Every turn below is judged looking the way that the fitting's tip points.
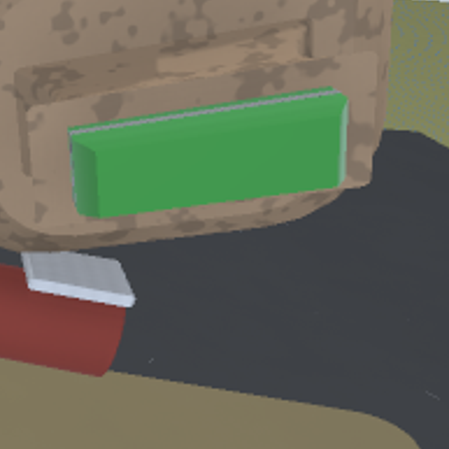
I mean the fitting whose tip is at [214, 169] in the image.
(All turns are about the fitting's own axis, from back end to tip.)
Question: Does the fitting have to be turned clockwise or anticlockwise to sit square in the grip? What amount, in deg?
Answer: 19° anticlockwise
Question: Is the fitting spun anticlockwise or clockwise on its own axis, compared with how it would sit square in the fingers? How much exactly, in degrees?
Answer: 19° clockwise
